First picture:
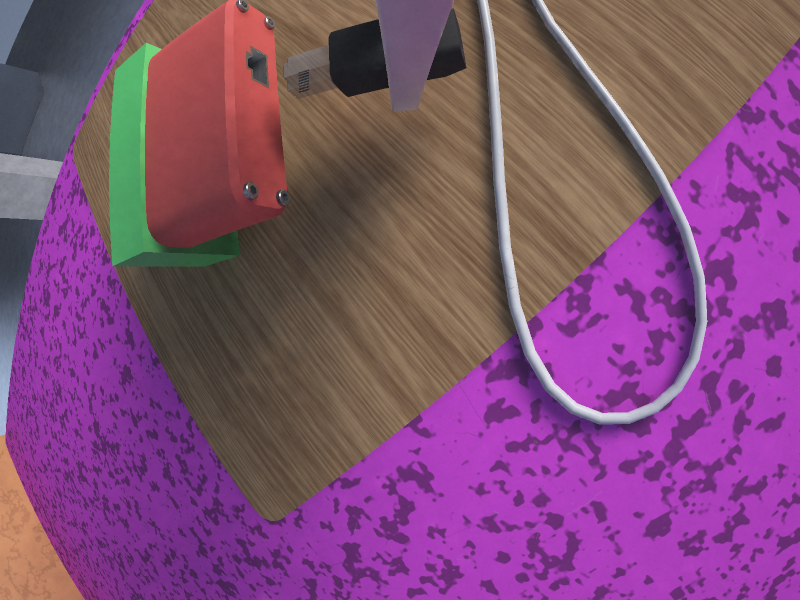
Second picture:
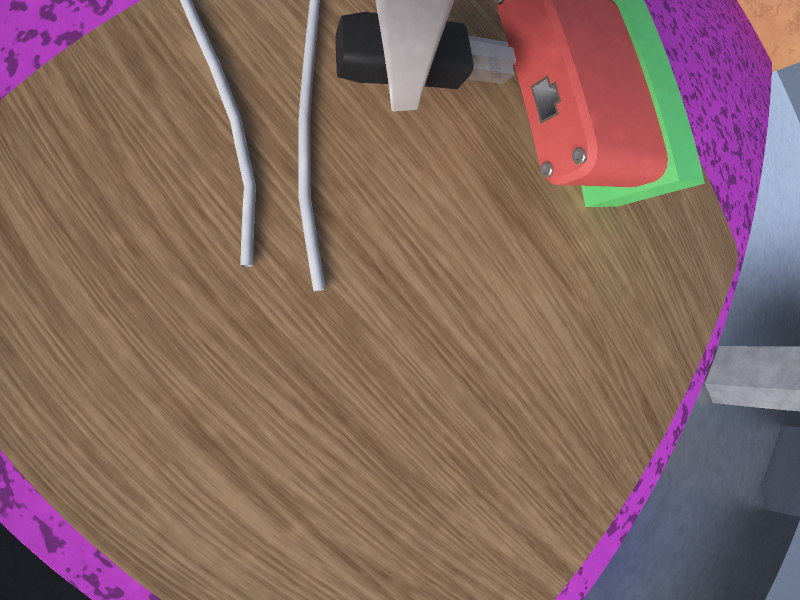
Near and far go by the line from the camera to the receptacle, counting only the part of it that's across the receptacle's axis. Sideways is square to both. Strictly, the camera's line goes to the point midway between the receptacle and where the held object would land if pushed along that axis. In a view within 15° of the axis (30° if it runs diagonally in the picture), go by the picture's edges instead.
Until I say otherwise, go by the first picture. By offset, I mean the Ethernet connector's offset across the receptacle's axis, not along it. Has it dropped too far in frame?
Yes

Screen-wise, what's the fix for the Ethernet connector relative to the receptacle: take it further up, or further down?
Take it further up on the screen.

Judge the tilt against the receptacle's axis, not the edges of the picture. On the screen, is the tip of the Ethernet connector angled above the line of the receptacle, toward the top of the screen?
Yes

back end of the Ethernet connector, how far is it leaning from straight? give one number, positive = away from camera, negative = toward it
+3°
